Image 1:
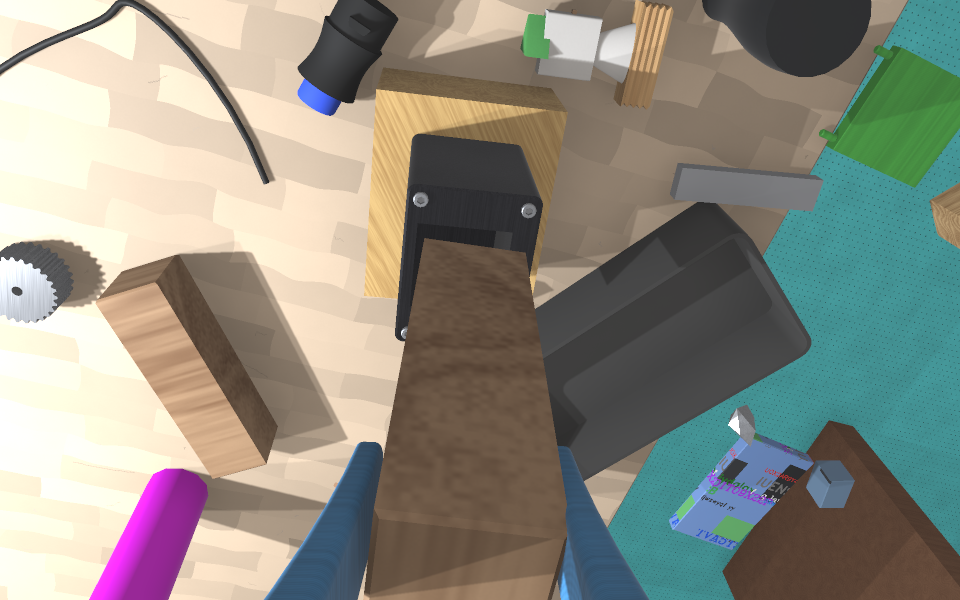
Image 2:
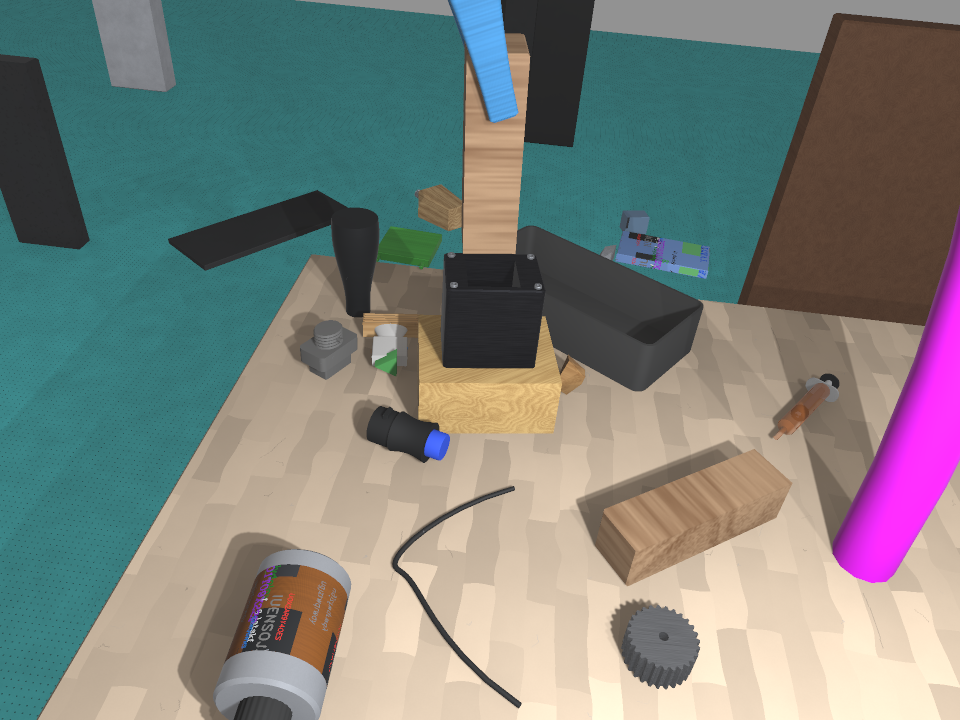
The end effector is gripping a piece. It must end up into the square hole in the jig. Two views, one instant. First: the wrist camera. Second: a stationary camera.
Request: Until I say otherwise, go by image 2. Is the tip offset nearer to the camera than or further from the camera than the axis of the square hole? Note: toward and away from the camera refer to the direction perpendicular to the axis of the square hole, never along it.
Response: Further
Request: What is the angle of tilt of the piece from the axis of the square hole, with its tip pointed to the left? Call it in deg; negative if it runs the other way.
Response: -2
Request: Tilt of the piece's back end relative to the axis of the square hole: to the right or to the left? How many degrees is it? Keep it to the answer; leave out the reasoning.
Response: Left, 2 deg
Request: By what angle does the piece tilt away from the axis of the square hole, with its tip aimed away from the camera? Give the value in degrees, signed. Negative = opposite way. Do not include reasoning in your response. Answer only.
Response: 4
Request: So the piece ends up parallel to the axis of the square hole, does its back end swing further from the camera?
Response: Yes
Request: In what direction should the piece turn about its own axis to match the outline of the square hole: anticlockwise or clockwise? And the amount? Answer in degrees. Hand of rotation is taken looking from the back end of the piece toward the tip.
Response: Anticlockwise, 1 deg
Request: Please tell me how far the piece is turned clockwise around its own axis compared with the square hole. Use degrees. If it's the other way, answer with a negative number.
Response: 1
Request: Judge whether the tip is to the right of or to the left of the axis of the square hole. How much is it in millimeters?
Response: Left, 5.2 mm
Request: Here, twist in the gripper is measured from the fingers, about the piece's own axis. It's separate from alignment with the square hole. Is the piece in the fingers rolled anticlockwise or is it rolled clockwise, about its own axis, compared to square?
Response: Clockwise
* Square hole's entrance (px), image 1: x=459, y=270
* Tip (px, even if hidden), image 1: x=467, y=289
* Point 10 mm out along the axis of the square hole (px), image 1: x=460, y=282
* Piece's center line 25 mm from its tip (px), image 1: x=466, y=321
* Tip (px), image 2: x=487, y=240
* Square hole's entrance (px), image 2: x=492, y=272
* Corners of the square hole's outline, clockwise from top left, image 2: x=465, y=259, x=514, y=260, x=520, y=287, x=468, y=286
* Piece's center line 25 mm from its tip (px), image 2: x=489, y=209
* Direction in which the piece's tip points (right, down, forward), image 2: [-0.03, 0.75, 0.66]
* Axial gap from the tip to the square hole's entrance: 25.4 mm
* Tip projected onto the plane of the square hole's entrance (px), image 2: x=485, y=271
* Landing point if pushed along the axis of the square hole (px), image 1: x=465, y=259
